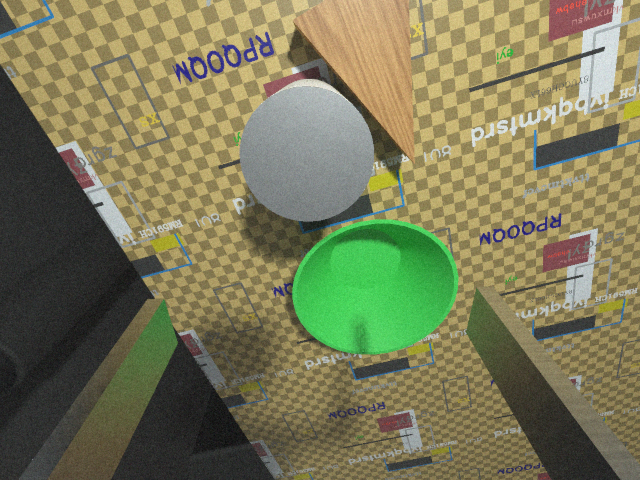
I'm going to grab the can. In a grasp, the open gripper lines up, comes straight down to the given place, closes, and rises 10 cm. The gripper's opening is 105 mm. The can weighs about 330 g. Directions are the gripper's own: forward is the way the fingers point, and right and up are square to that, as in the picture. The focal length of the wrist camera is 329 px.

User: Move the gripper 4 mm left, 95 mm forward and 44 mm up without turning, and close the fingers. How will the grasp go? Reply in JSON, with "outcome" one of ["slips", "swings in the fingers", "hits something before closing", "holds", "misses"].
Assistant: {"outcome": "holds"}

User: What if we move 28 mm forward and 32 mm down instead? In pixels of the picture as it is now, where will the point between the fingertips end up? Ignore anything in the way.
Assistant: (321, 327)

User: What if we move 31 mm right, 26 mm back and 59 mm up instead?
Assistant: (468, 165)

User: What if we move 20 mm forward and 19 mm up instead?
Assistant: (318, 240)

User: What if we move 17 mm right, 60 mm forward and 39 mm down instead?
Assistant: (350, 296)
